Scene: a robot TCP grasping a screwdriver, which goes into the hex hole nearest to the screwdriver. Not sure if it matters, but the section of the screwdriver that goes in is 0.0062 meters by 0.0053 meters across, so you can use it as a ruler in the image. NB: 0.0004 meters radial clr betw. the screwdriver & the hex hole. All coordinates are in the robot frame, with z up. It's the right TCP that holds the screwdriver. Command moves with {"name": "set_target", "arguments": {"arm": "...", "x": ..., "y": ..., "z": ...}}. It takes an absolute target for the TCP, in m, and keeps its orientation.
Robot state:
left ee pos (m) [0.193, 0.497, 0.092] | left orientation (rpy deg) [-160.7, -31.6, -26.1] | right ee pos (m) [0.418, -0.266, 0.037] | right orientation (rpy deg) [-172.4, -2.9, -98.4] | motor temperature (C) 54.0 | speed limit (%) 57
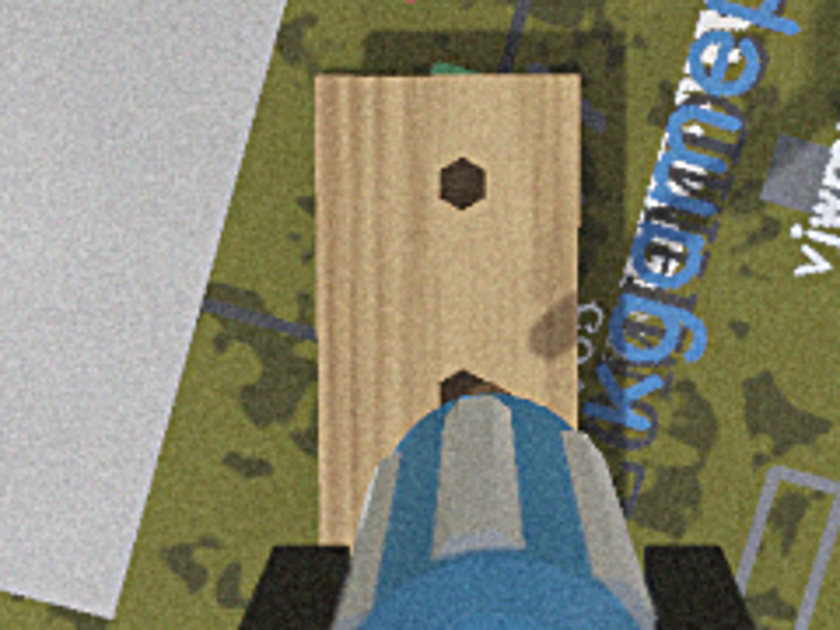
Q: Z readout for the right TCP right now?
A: 0.037
